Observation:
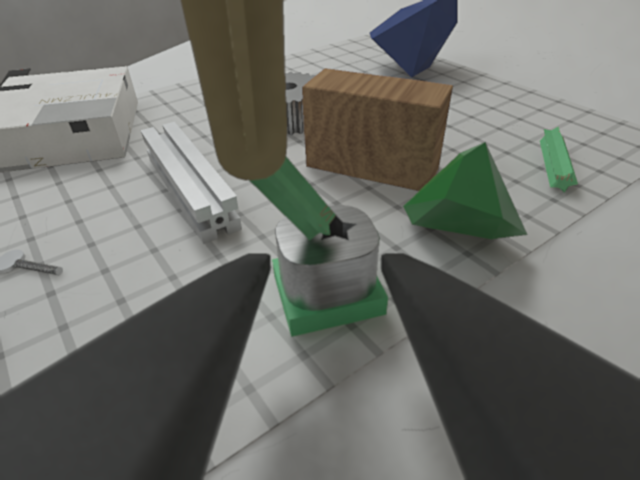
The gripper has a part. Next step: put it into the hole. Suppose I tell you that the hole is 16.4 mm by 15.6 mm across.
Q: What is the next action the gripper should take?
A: Swing the part's rear end 26° right and 17° to the far side, pivoting on its tip. Twist it 3° counterclockwise, as seen from its rear end. Shift the part 5.3 mm right and 3.6 mm to the far side. Then push it straight in.
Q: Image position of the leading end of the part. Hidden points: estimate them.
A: [320, 225]
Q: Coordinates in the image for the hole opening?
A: [335, 228]
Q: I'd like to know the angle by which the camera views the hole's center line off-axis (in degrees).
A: 51°
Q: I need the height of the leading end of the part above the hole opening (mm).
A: 4.2 mm
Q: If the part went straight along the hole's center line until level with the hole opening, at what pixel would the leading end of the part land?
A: [320, 234]
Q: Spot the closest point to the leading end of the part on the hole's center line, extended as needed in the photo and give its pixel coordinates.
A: [335, 219]
